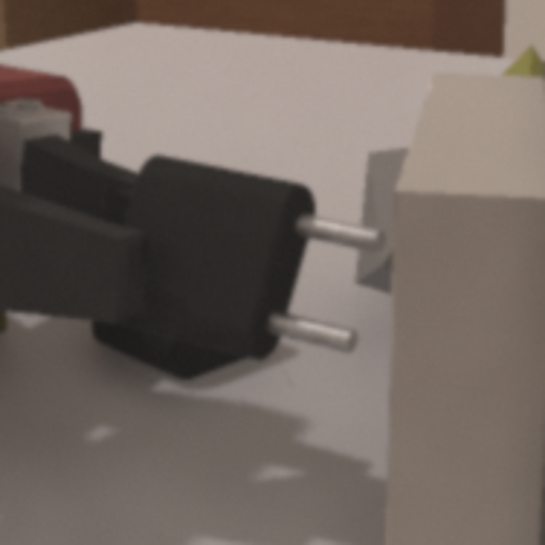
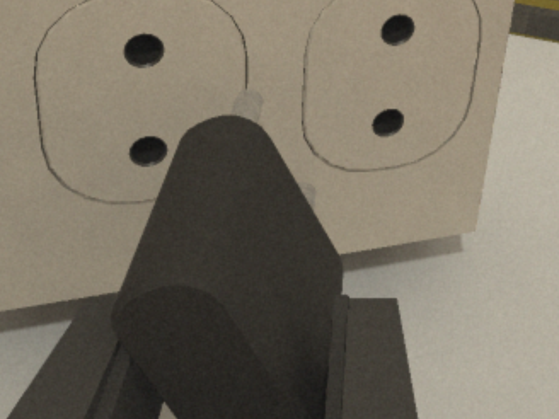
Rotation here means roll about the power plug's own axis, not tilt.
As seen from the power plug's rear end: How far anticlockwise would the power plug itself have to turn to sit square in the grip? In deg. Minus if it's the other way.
-25
